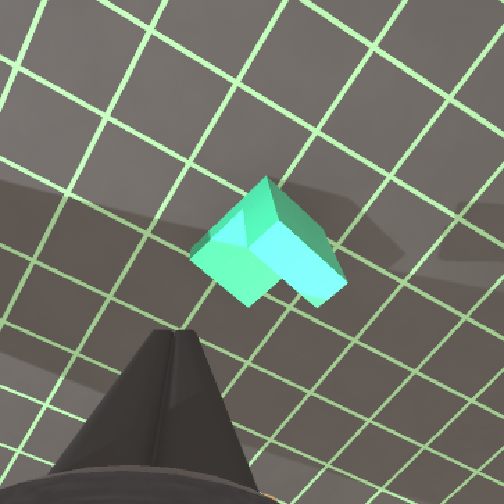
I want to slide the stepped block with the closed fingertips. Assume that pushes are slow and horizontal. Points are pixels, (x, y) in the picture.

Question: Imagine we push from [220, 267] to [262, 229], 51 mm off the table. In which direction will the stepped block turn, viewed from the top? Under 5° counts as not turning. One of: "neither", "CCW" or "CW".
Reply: CW
